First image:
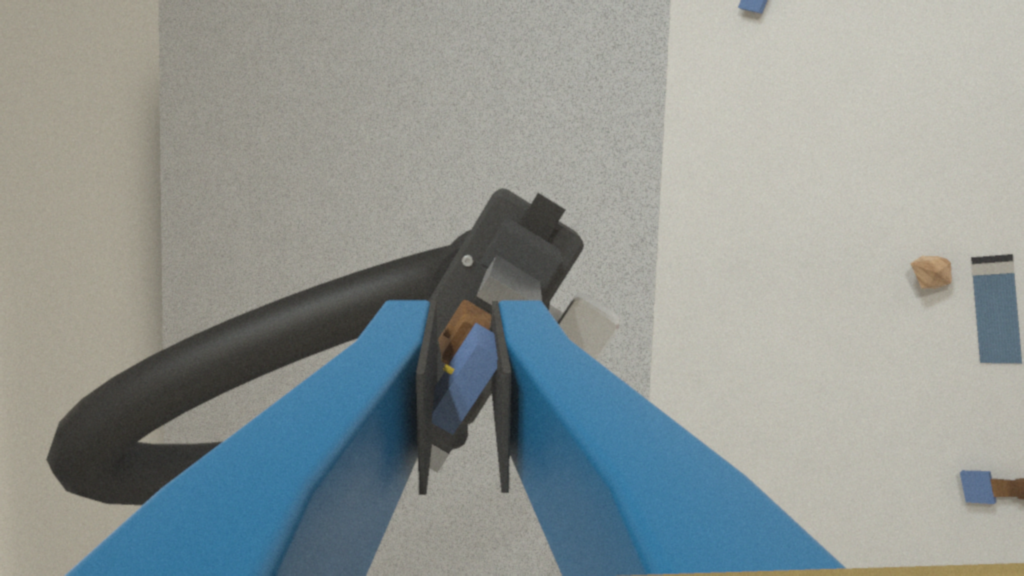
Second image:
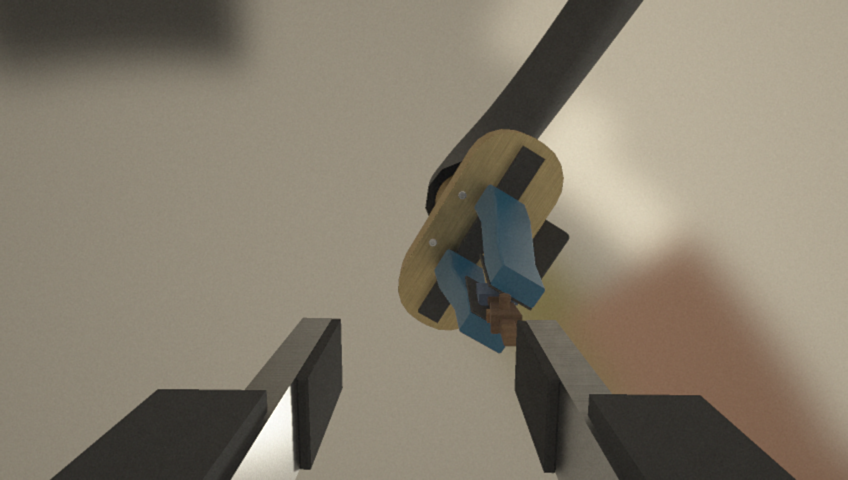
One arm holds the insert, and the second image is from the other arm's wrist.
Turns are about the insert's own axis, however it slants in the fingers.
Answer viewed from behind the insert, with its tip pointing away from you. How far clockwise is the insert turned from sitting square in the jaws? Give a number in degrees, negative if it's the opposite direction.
+32
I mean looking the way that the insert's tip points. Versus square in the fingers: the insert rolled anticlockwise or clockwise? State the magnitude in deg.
Clockwise, 32°
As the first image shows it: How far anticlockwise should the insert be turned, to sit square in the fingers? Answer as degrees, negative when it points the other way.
+32
